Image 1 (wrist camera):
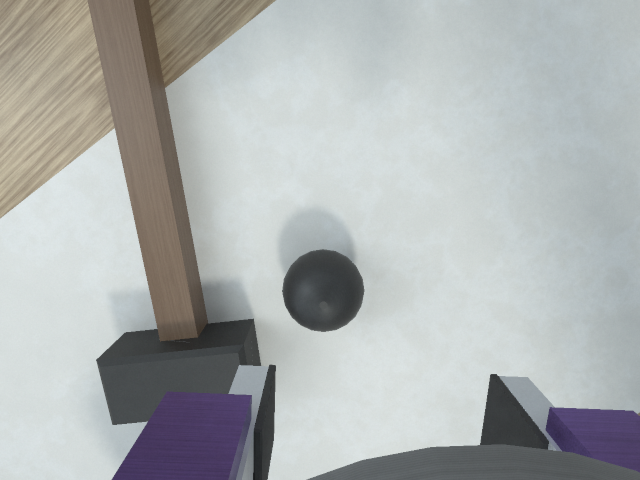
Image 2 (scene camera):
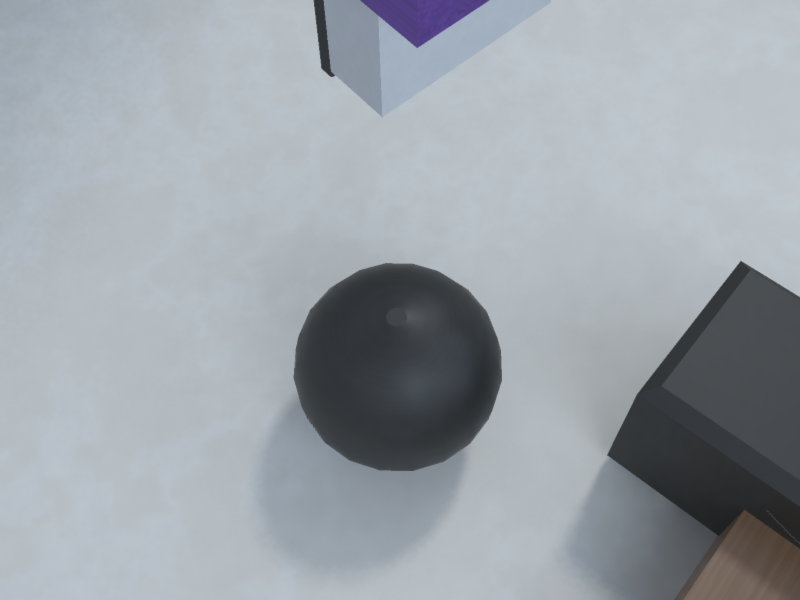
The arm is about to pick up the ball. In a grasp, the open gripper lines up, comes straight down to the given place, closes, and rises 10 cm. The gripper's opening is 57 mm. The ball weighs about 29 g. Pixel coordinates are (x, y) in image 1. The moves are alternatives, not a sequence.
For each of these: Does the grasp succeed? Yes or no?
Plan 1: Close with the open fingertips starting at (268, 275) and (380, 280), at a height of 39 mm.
No
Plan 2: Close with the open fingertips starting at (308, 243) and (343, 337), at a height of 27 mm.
Yes
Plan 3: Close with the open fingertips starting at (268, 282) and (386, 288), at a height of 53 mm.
No
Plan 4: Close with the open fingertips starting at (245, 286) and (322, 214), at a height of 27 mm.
No
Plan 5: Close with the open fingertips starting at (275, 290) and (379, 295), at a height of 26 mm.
Yes
